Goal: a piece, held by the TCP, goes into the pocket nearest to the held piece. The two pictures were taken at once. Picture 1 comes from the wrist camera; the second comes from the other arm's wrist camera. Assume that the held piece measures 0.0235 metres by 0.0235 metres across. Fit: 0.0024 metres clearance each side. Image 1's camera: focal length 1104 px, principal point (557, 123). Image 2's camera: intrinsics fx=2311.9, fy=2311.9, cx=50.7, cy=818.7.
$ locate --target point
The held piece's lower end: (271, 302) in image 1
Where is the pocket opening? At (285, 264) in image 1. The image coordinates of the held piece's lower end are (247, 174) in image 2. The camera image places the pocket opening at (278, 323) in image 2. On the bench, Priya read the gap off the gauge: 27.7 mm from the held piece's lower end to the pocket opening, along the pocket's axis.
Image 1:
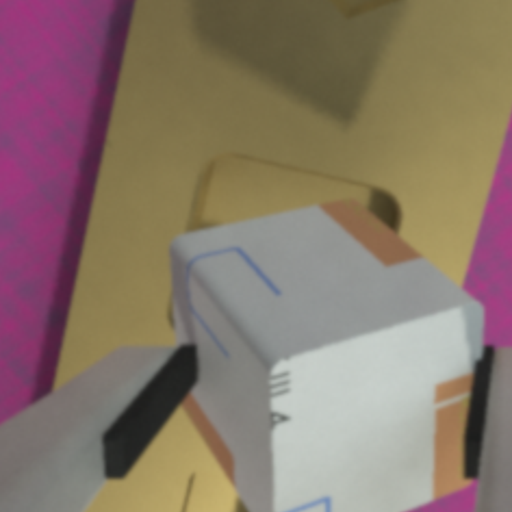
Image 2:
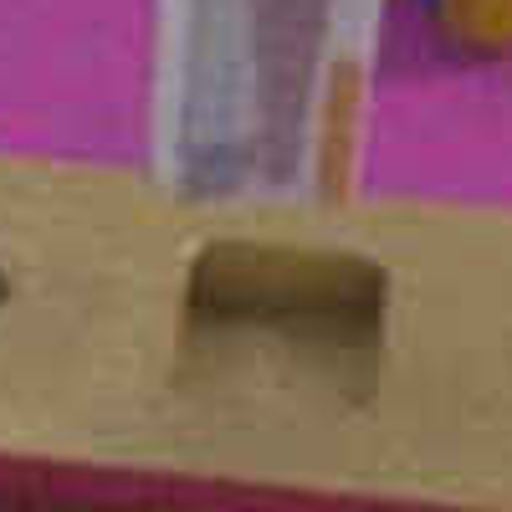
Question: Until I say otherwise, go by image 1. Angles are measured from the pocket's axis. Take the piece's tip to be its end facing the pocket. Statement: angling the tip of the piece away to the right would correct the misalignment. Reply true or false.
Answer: true

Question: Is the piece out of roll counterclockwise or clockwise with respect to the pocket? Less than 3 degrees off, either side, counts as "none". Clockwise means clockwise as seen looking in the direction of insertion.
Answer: counterclockwise

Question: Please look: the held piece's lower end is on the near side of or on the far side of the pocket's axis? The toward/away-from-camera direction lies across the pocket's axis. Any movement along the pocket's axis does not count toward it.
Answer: near side

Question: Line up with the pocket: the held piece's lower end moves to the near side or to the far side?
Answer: far side
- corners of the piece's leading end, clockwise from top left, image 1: (168, 237), (359, 195), (359, 357), (180, 413)
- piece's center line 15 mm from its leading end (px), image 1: (324, 361)
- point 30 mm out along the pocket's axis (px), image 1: (259, 353)
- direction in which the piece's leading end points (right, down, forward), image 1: [-0.58, -0.32, 0.74]
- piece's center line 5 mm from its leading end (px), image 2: (251, 135)
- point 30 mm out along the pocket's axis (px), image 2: (293, 165)
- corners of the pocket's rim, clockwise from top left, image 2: (192, 238), (388, 259), (369, 413), (164, 389)
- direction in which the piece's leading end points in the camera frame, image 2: [-0.06, 0.85, 0.52]
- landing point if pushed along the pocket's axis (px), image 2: (237, 319)
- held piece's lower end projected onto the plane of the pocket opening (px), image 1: (293, 228)
